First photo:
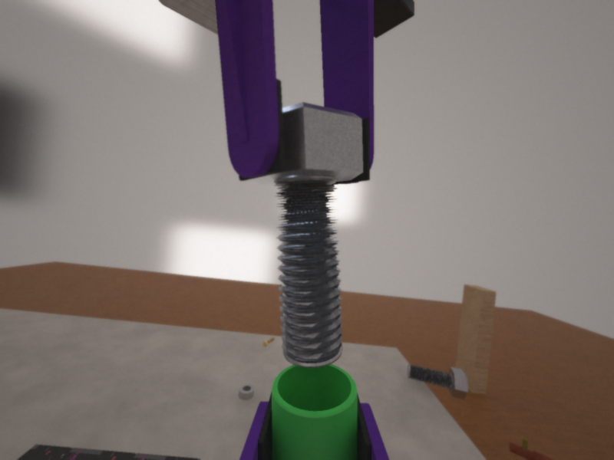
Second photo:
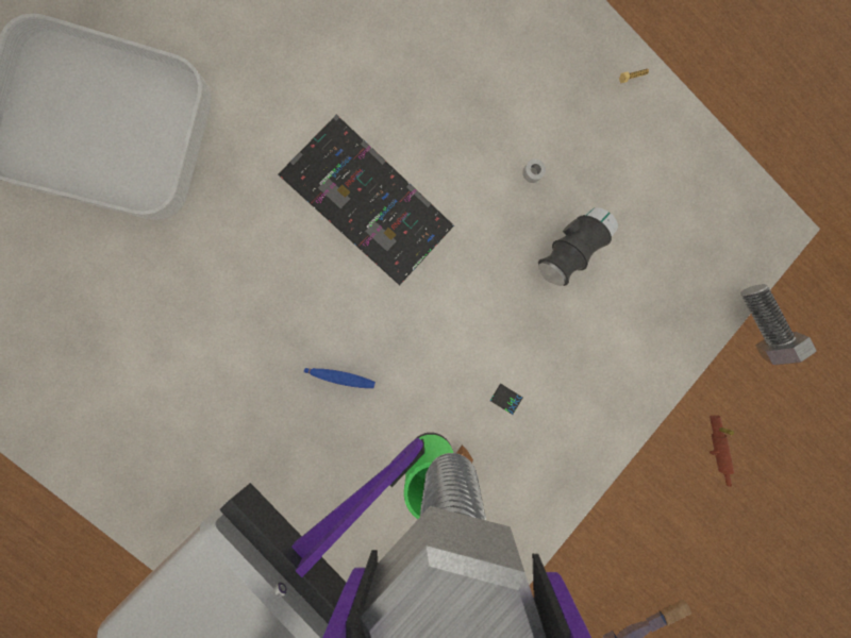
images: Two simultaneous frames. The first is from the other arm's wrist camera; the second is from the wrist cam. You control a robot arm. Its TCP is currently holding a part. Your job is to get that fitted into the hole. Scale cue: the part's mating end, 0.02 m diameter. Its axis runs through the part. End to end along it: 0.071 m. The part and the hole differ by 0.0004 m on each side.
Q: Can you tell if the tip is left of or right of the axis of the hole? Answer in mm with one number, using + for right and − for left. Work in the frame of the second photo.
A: 7.9
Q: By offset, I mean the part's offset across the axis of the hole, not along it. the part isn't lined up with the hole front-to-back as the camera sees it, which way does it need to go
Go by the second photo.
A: back, away from the camera
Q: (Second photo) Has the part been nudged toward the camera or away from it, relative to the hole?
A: Toward it
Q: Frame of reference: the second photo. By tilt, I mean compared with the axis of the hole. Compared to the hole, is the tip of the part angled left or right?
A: Right.
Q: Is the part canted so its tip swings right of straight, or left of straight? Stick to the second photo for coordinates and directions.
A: Right
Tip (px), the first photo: [312, 350]
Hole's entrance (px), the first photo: [314, 383]
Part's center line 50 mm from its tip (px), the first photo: [306, 196]
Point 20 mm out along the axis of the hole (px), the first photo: [314, 313]
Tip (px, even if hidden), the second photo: [451, 477]
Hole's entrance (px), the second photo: [433, 493]
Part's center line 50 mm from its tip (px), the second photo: [454, 569]
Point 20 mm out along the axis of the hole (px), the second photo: [436, 520]
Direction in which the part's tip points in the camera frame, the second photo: [0.07, 0.04, 1.00]
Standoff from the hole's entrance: 4.2 mm
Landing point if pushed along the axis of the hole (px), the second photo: [450, 473]
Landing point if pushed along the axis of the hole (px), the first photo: [312, 363]
